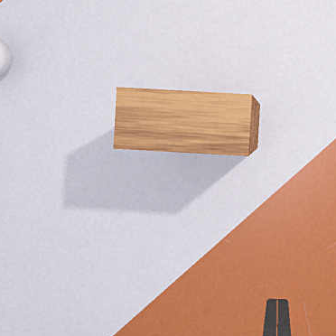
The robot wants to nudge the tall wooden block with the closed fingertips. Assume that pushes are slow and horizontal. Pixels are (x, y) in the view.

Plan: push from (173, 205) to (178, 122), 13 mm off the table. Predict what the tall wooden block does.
It slides, and turns clockwise by about 20° (seen from above).
